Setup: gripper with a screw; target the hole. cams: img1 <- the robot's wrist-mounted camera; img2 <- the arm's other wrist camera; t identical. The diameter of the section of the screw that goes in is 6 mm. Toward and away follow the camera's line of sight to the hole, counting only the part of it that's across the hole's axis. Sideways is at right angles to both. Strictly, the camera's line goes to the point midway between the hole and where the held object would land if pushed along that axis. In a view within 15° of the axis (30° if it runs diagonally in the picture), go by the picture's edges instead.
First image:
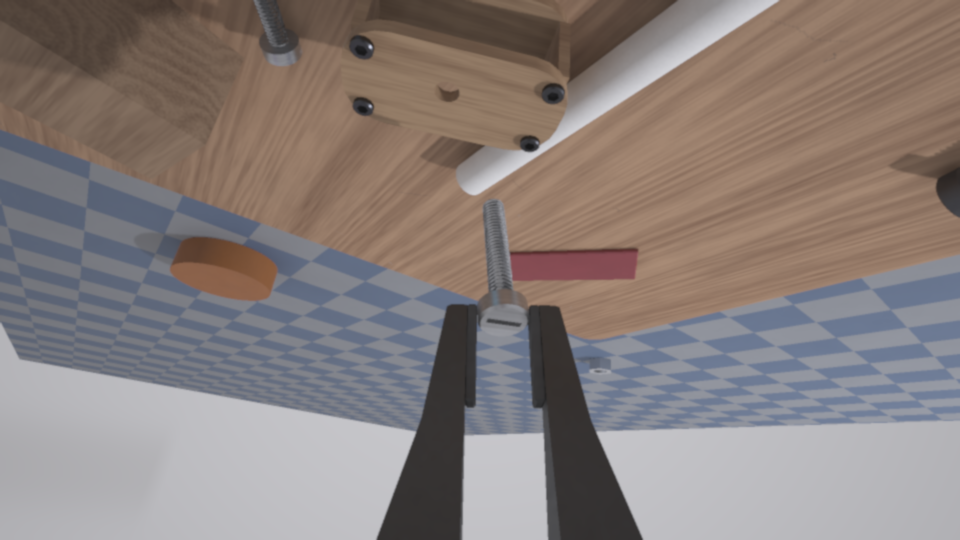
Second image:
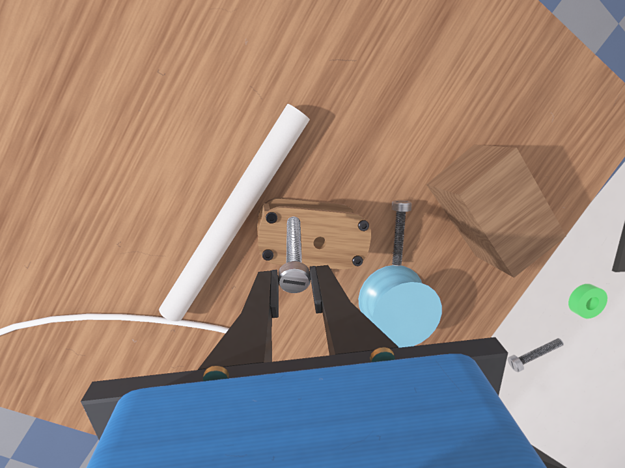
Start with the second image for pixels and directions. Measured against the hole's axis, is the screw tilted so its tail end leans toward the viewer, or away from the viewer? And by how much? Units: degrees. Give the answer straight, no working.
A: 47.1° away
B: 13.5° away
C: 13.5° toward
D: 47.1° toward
B

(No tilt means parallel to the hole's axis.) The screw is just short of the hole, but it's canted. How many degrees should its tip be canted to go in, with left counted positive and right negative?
+13.7°

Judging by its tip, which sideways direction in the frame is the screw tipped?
Right

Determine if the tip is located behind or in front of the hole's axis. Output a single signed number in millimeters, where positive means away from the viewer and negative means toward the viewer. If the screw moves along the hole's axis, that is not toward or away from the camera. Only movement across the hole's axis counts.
-22.7

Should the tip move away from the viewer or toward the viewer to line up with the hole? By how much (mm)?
away, 22.7 mm

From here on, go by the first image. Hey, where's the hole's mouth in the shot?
(446, 92)

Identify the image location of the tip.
(493, 206)

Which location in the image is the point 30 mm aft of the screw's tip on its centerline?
(500, 289)

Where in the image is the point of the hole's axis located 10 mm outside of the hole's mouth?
(441, 121)

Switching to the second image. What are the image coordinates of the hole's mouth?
(319, 242)

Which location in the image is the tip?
(293, 221)

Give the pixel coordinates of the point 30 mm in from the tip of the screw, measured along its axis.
(294, 265)

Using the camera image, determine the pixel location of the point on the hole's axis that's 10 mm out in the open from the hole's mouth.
(323, 249)

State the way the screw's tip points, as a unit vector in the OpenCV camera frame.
[-0.05, -0.56, 0.82]

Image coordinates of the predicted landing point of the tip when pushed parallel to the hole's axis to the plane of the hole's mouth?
(288, 211)

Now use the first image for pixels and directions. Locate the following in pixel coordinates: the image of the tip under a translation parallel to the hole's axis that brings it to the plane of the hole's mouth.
(499, 144)

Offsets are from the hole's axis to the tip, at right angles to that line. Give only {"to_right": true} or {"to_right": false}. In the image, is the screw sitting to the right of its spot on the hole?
{"to_right": true}

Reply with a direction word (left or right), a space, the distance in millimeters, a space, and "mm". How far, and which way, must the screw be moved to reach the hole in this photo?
left 16.2 mm
